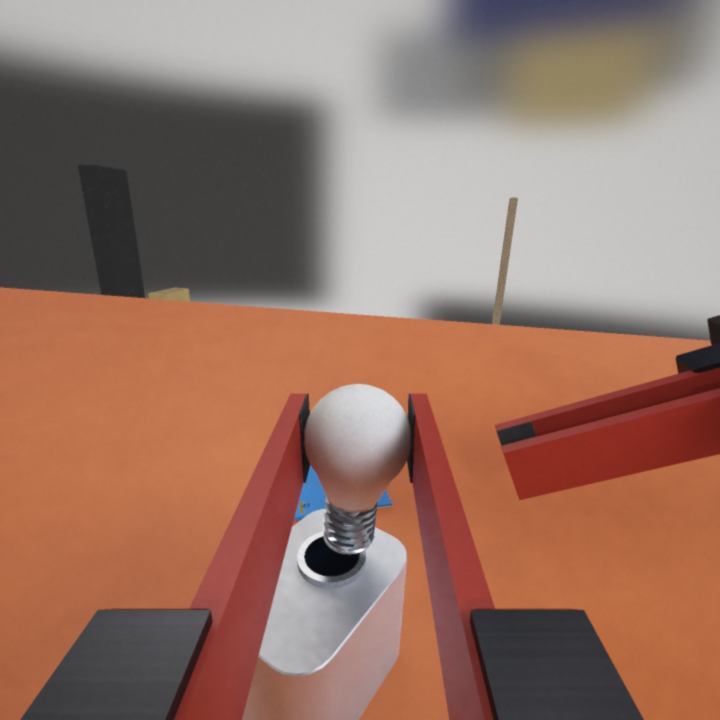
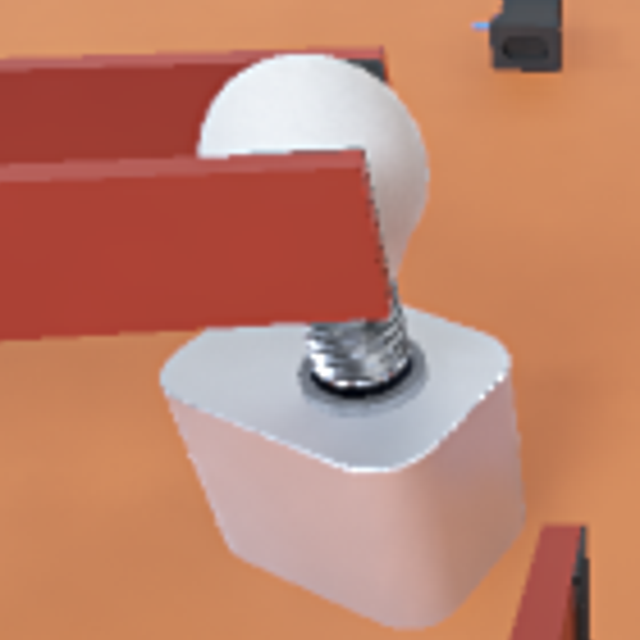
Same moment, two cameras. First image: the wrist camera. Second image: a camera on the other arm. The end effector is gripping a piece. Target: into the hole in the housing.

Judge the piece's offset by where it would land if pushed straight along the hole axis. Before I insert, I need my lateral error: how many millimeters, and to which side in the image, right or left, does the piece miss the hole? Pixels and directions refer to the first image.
5 mm, right
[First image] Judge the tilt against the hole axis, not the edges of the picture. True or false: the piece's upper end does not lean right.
false
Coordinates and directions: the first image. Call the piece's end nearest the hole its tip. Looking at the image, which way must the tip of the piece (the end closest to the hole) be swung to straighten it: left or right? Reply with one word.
right
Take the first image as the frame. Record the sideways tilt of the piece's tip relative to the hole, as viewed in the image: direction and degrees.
Left, 4°
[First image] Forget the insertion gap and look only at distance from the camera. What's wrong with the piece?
Too far from the camera.
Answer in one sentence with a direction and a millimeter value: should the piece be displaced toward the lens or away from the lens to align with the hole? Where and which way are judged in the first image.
It should be displaced 1 mm toward the lens.
